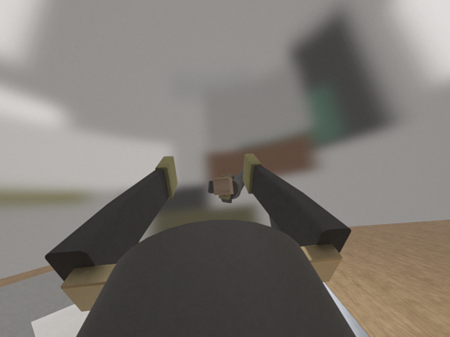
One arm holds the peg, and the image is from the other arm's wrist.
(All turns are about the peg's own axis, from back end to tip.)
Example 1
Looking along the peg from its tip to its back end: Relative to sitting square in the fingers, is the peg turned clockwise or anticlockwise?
Anticlockwise
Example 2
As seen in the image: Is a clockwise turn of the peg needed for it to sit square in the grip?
Yes
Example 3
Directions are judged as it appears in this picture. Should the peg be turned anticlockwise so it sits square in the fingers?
No
